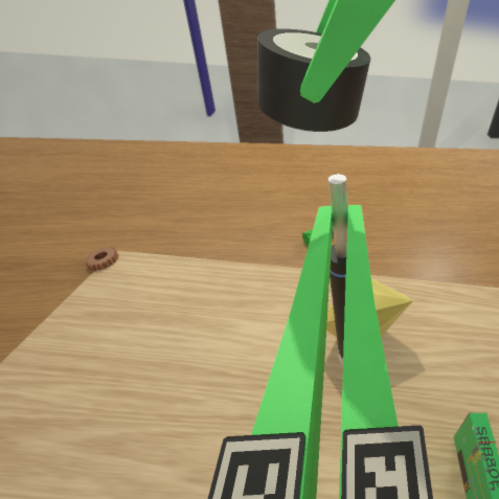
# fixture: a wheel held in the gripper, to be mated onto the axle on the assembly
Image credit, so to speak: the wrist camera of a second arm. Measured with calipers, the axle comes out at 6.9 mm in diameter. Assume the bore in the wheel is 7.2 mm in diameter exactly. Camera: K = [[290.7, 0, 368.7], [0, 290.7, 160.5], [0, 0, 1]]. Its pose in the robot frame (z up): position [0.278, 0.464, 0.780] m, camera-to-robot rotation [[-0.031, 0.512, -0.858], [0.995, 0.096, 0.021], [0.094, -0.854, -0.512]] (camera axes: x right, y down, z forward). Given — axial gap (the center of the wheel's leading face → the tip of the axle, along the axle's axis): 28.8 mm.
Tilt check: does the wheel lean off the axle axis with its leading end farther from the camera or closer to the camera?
Farther
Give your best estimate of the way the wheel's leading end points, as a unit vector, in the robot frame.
[-0.07, -0.13, -0.99]
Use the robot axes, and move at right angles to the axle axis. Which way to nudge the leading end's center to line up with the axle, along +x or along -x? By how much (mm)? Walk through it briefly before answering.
Move right ≈ 7.3 mm, along [-0.21, 0.97, 0.10]
Move farther from the camera ≈ -2.2 mm, along [-0.98, -0.20, -0.05]
x: 7.3 × -0.21 + -2.2 × -0.98 = 0.6 mm
Answer: +x, 0.6 mm
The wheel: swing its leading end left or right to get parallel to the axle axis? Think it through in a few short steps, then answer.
Leading end at (309, 107)
20 mm back along its center line: (316, 48)
If it were straight, that would be at (302, 44)
The difference has a component of 13.9 px right
At about 3.3 px/mm, that's 13.9 / 3.3 = 4.2 mm
Its rear end leans asin(4.2 / 20) = 12° that way, so its leading end points left
Answer: Right
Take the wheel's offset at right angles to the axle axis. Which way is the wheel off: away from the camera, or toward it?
away
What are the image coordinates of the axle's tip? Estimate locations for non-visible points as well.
(337, 179)
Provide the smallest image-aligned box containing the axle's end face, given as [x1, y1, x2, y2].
[328, 174, 346, 183]
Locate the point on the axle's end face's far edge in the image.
(336, 174)
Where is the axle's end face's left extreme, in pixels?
(328, 179)
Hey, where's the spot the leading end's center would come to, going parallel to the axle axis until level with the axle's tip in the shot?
(318, 178)
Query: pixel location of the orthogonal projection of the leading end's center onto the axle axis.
(331, 107)
